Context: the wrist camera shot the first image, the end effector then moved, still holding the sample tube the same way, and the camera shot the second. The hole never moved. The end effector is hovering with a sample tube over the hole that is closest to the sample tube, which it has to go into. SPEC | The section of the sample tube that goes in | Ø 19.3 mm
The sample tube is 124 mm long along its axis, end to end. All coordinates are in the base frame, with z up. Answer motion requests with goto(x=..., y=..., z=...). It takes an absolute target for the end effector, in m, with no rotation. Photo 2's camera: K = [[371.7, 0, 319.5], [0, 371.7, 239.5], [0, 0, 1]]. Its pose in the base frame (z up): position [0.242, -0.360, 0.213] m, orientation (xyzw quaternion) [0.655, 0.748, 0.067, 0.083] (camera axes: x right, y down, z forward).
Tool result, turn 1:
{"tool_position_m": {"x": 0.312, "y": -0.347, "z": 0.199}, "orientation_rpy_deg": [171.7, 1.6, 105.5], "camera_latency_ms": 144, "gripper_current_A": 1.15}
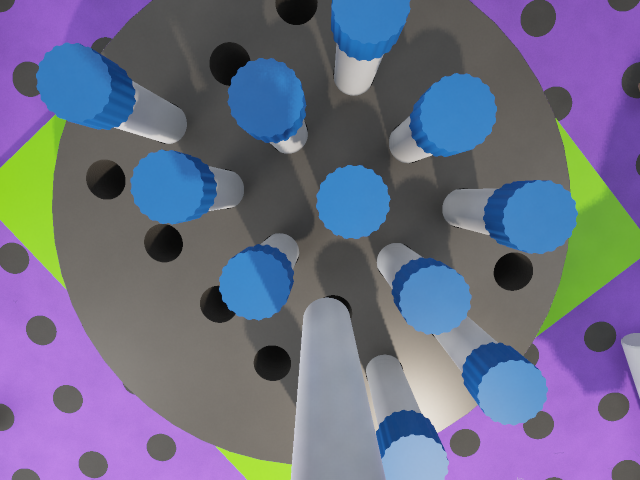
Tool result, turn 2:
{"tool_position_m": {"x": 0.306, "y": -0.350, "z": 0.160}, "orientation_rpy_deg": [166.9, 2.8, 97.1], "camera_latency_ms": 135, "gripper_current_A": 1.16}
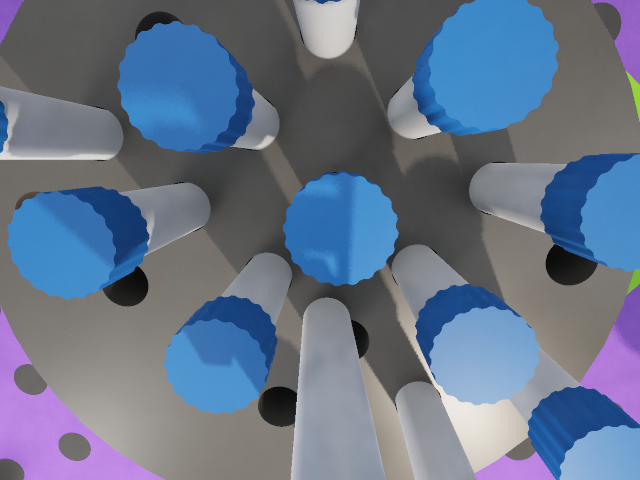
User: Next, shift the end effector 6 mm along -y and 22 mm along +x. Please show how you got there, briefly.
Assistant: Now at {"x": 0.306, "y": -0.350, "z": 0.160}
Move by {"x": 0.022, "y": -0.006, "z": 0.000}
x: 0.306 + 0.022 = 0.328
y: -0.350 - 0.006 = -0.356
z: 0.160 + 0.000 = 0.160
Answer: goto(x=0.328, y=-0.356, z=0.160)
